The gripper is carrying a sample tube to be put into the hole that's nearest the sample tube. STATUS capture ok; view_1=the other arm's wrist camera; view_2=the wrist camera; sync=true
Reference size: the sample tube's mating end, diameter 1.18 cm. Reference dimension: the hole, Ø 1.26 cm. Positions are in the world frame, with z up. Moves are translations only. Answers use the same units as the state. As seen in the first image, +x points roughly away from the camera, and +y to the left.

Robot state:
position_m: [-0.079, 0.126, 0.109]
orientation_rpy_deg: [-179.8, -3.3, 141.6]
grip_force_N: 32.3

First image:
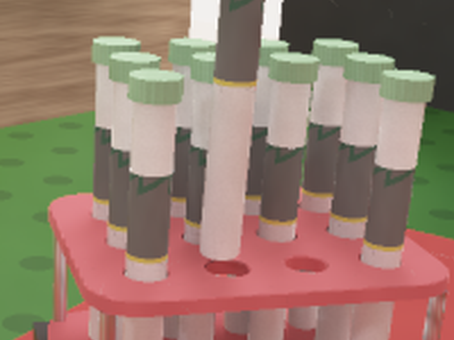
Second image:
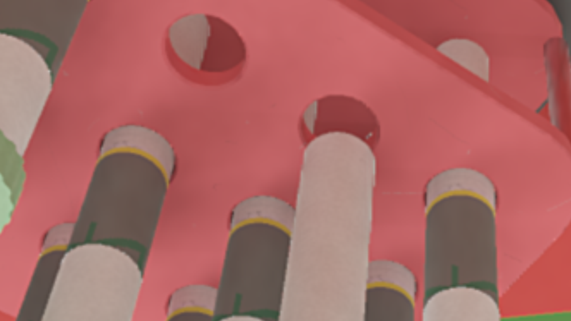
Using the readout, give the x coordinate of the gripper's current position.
-0.079
